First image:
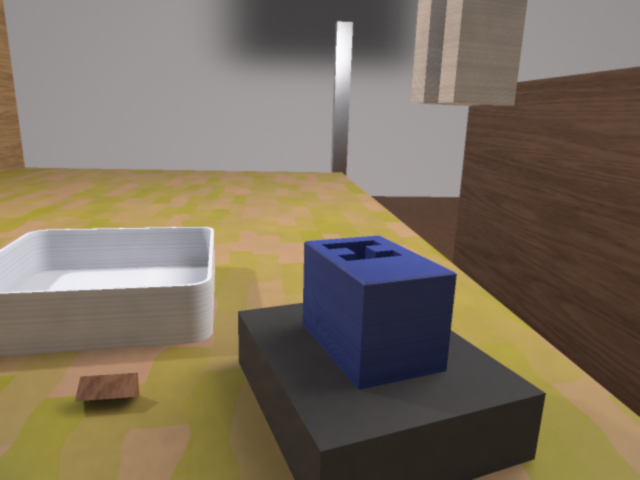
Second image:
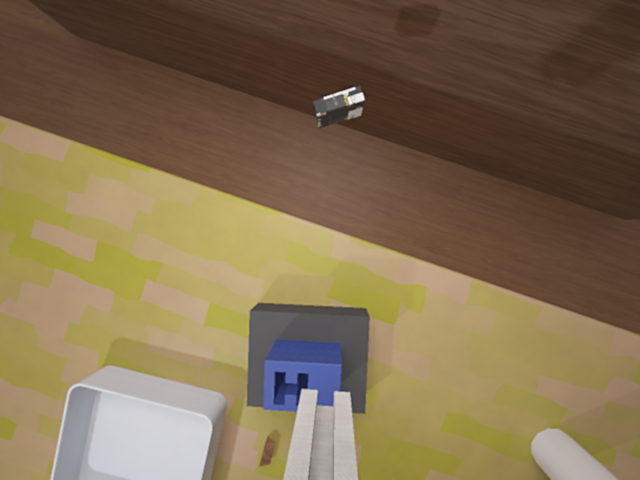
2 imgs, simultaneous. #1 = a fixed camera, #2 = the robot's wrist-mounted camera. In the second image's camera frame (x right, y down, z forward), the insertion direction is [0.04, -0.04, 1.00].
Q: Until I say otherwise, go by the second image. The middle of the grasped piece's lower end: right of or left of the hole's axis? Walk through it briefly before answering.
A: Leading end at (324, 414), hole at (291, 389)
Gap along the axis ≈ 74.8 mm
Pushed straight in, it lands at (327, 361)
Its miss has a component of 31.1 px right
Scale that way ≈ 1.06 px/mm
Offset = 31.1 / 1.06 = 29.3 mm
Answer: Right
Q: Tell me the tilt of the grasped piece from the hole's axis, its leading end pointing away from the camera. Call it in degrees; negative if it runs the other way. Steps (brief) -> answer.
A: If it were straight, the grasped piece would be seen about 34° from end-on
It's seen about 34° from end-on
Its tail end leans 34 - 34 = 0°
Answer: 0
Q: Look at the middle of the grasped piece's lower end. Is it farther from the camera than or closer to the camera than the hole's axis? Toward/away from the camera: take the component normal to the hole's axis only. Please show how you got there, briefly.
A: The second image: leading end at (324, 414), hole at (291, 389)
The first image: leading end at (460, 104), hole at (360, 249)
Let g be the gap along the axis, d the offset away from the second image's camera, and s the offset to the right in the second image
s ≈ 29.3 mm
In the second image it looks 8.6 mm out along the axis: 0.52 g + 0.85 d - 0.08 s = 8.6
In the first image it looks 67.6 mm out along the axis: 0.96 g - 0.09 d - 0.25 s = 67.6
Solving: g = 75.0 mm, d = -33.0 mm
Answer: Closer
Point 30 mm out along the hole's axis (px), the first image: (363, 193)
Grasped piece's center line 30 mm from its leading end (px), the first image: (467, 32)
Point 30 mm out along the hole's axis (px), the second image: (285, 409)
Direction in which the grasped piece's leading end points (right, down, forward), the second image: [0.04, -0.04, 1.00]
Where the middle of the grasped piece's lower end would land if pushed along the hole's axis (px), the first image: (444, 263)
